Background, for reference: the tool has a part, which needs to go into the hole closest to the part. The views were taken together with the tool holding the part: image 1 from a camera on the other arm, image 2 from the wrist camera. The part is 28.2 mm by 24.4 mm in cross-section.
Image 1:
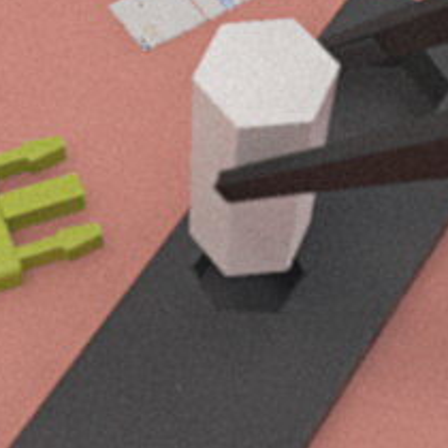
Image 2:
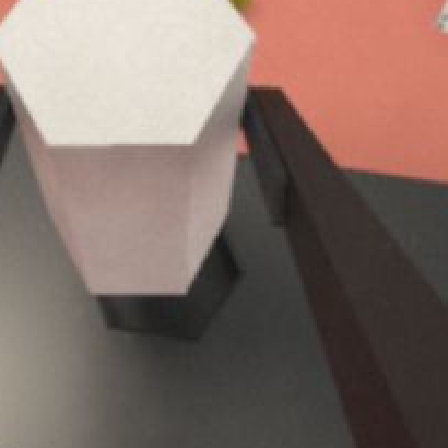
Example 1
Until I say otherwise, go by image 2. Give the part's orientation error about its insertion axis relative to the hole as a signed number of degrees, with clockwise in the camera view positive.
-9°
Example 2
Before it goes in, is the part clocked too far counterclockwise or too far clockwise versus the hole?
counterclockwise
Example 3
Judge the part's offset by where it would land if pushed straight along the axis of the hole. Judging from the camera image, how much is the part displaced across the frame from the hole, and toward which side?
4.1 mm toward the left
